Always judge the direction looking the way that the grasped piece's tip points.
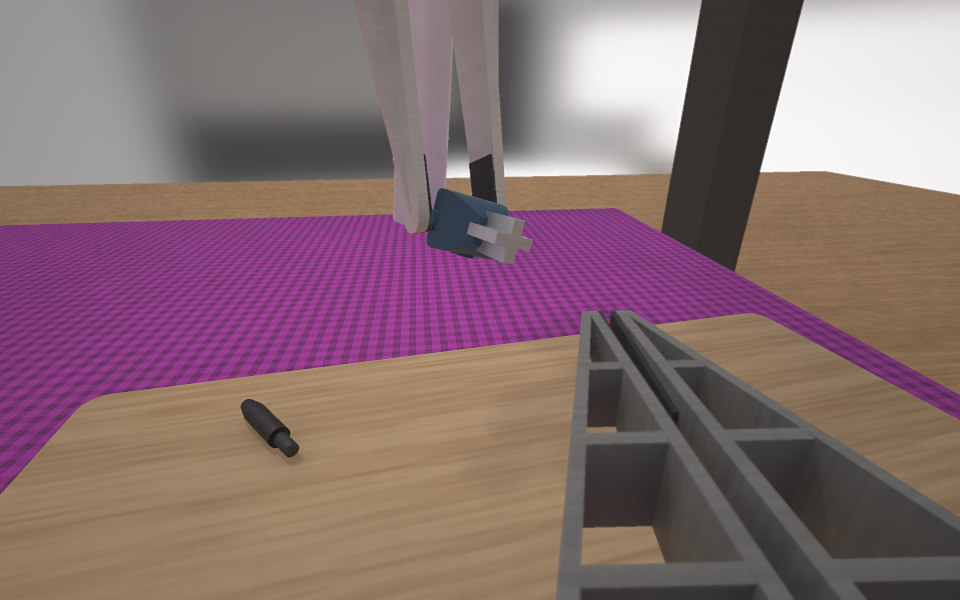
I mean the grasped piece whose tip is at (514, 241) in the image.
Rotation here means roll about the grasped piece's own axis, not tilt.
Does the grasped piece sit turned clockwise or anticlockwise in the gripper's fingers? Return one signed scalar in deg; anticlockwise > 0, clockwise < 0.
16
